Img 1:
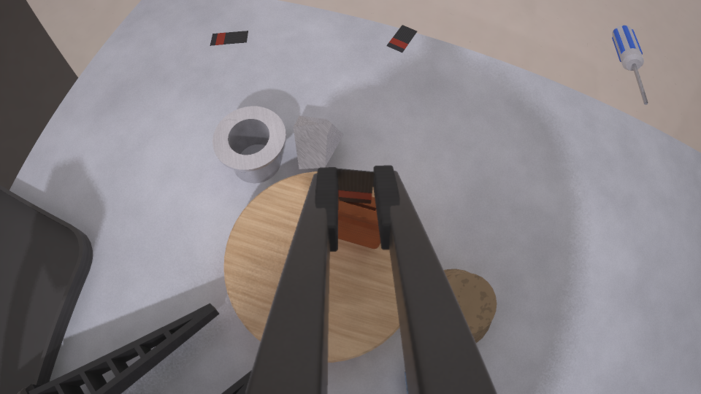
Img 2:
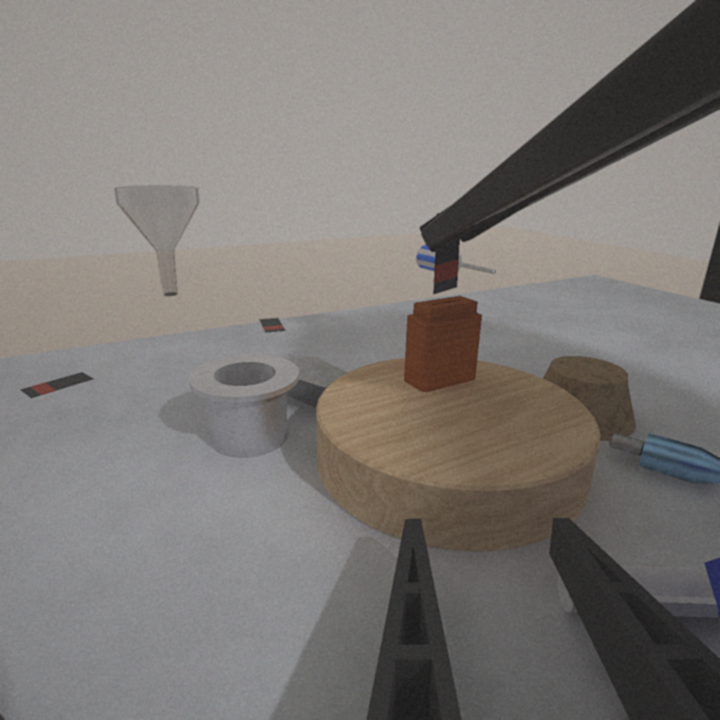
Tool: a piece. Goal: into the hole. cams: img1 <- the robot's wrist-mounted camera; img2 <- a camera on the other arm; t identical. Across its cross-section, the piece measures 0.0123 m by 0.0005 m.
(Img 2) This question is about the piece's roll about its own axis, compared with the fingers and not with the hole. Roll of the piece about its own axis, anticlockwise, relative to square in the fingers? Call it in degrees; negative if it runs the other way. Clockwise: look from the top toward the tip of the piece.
-8

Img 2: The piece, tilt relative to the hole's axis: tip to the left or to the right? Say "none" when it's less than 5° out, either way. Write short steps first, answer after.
Tip at [445, 290]
10 mm back along its center line: [446, 262]
If it were straight, that would be at [447, 262]
The difference has a component of 0.8 px to the left
At about 2.99 px/mm, that's 0.8 / 2.99 = 0.3 mm
Its top leans asin(0.3 / 10) = 2° that way, so its tip points to the right
So: none

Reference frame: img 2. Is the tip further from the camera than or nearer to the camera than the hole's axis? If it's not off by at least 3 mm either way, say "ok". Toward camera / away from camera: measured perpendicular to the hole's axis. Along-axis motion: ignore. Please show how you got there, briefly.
Img 2: tip at [445, 290], hole at [446, 301]
Img 1: tip at [355, 201], hole at [359, 204]
Let g be the gap along the axis, d the offset away from img 2's camera, and s the offset to the right in img 2
s ≈ -0.5 mm
In img 2 it looks 3.8 mm out along the axis: 0.97 g + 0.26 d = 3.8
In img 1 it looks -2.0 mm across the axis (right is positive): 0.73 d + 0.69 s = -2.0
Solving: g = 4.5 mm, d = -2.3 mm
So: ok

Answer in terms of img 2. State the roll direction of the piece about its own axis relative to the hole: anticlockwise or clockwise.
Anticlockwise

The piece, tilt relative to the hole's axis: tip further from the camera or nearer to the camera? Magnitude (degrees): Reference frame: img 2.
3° further

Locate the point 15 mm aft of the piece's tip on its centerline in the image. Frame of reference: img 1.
[355, 185]

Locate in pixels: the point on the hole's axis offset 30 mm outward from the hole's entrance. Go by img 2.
[453, 214]

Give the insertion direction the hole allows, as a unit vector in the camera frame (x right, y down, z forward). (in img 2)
[-0.02, 0.93, 0.37]

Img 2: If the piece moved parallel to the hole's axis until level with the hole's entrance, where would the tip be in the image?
[444, 303]

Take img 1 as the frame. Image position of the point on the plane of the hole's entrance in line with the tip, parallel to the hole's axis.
[354, 206]
